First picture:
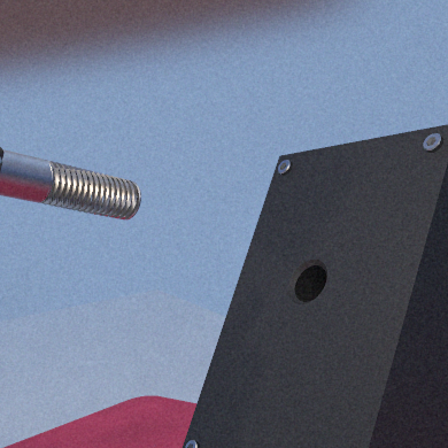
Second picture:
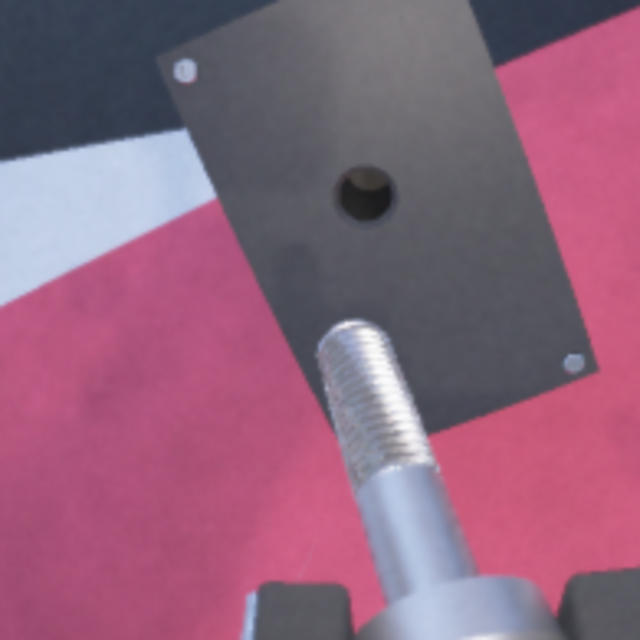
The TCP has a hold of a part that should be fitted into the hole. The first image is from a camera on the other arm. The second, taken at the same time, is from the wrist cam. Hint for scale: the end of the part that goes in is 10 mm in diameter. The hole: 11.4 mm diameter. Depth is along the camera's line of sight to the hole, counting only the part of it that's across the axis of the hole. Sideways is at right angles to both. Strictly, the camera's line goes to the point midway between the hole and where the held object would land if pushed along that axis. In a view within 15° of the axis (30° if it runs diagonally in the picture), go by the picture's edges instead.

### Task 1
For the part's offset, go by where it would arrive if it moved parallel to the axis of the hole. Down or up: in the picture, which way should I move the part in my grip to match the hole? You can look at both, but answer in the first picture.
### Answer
up
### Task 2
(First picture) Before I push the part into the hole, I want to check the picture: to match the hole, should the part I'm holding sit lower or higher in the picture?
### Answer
higher
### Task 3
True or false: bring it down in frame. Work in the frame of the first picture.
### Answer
False
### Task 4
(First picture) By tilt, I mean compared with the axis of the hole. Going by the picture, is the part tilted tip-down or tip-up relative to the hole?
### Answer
tip-up
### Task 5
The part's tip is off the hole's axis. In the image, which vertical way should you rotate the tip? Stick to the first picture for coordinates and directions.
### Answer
Down
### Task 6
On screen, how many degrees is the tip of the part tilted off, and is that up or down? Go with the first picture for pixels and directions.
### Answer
13°, up
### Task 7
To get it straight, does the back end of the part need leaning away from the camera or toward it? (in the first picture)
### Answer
Away from the camera
